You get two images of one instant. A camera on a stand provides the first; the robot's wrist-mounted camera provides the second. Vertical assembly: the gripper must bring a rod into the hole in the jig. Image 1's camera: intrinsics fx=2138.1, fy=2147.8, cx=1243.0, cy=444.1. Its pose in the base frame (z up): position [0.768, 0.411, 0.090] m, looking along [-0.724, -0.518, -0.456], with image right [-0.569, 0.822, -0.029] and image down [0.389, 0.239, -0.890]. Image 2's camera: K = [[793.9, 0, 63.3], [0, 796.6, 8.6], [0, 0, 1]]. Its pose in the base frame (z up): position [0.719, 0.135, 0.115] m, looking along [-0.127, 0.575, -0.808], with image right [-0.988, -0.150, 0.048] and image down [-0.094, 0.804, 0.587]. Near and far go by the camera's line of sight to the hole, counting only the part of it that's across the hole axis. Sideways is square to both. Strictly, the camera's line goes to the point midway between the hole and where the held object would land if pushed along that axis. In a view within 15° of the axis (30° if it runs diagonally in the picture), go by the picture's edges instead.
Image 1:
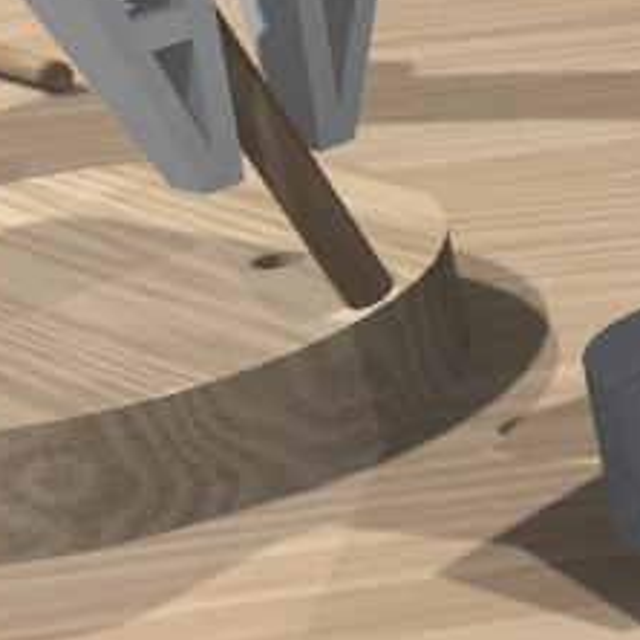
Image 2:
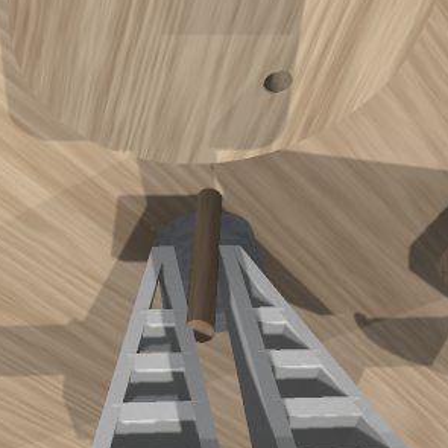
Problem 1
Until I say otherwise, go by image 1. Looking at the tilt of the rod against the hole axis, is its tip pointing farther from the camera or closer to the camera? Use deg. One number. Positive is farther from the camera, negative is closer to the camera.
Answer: 1
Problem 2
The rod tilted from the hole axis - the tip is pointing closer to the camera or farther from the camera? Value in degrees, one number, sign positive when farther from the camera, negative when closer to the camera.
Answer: 1
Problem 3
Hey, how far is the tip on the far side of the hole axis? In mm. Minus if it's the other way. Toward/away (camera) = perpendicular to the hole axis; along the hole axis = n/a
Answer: -25.4
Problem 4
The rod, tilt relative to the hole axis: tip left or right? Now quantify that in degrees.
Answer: 18° right
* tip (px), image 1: (371, 296)
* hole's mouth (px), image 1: (278, 258)
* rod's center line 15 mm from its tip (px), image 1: (278, 154)
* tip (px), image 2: (209, 196)
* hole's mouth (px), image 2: (278, 83)
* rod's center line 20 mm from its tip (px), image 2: (203, 273)
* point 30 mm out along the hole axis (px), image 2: (334, 221)
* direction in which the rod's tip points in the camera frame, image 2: [0.21, -0.42, 0.88]
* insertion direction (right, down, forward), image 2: [-0.05, -0.59, 0.81]
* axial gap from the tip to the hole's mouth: 3.9 mm
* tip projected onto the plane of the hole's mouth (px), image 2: (205, 180)
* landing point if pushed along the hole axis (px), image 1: (380, 337)
